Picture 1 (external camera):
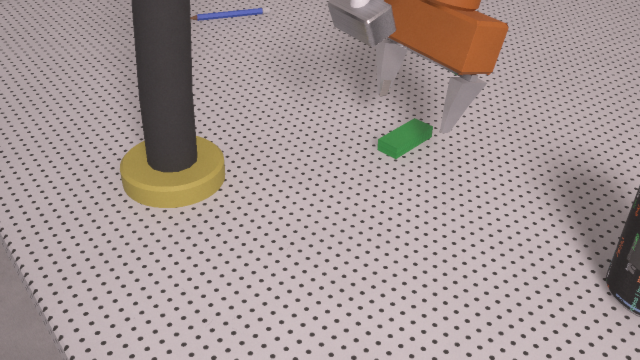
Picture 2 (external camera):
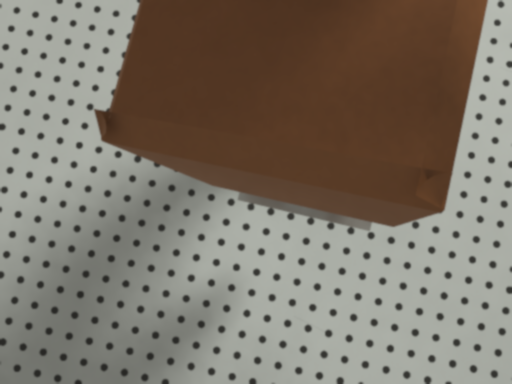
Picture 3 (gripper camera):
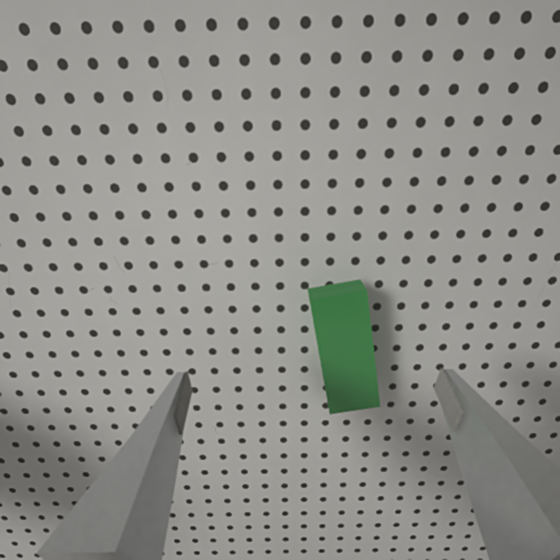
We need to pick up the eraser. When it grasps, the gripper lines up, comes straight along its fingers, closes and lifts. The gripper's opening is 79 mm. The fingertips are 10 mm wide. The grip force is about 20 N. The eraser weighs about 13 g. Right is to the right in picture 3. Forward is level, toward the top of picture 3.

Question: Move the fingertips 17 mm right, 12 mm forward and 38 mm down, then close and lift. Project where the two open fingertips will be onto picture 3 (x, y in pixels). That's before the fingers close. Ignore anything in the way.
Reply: (252, 299) and (446, 297)

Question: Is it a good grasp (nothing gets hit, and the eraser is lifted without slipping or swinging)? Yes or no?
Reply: Yes
